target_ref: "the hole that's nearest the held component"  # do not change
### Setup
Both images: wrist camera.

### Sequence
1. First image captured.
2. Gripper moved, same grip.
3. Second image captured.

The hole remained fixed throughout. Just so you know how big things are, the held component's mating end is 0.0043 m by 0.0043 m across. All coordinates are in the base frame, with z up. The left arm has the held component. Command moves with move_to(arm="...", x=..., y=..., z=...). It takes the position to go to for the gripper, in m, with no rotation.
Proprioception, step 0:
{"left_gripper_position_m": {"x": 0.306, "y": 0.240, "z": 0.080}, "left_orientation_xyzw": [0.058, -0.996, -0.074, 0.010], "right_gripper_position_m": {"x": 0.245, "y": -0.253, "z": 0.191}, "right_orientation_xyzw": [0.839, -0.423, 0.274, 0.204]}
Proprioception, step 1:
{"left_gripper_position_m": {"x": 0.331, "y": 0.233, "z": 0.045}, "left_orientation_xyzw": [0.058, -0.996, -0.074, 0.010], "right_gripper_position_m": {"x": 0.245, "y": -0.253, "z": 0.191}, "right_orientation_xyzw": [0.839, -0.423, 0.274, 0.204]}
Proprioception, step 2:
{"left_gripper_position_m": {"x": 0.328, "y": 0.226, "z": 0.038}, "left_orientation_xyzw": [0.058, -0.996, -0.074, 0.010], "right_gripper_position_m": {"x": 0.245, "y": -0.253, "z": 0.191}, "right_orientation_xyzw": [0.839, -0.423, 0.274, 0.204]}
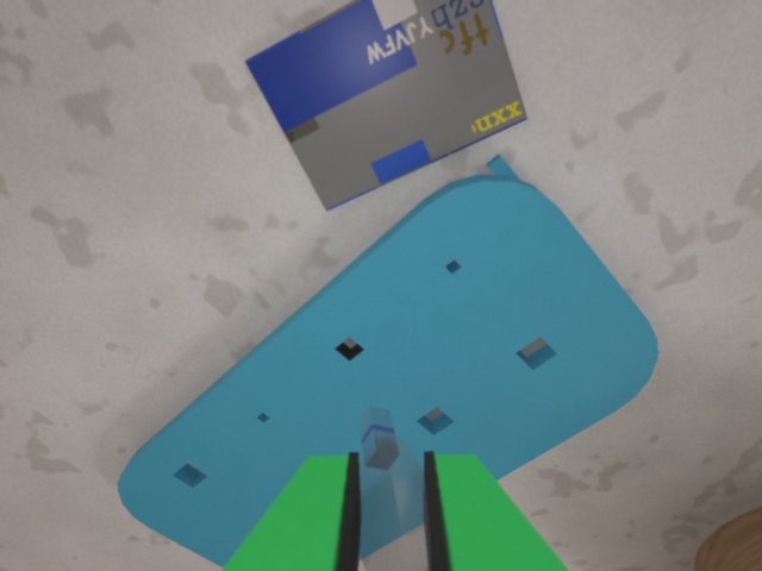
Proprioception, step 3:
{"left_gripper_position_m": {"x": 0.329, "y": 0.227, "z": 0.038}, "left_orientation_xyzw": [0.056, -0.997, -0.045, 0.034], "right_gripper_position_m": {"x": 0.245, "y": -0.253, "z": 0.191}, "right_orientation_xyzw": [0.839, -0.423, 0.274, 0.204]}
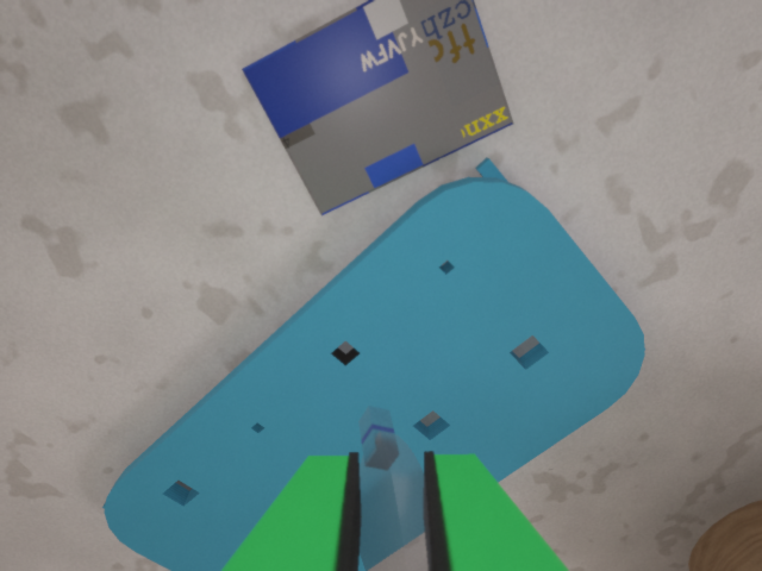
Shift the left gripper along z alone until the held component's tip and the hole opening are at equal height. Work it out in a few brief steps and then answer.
Now at {"x": 0.329, "y": 0.227, "z": 0.038}
Move by {"x": 0.000, "y": 0.000, "z": -0.017}
x: 0.329 + 0.000 = 0.329
y: 0.227 + 0.000 = 0.227
z: 0.038 - 0.017 = 0.021
Answer: move_to(arm="left", x=0.329, y=0.227, z=0.021)
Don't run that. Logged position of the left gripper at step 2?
{"x": 0.328, "y": 0.226, "z": 0.038}
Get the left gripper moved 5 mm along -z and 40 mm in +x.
move_to(arm="left", x=0.369, y=0.227, z=0.033)
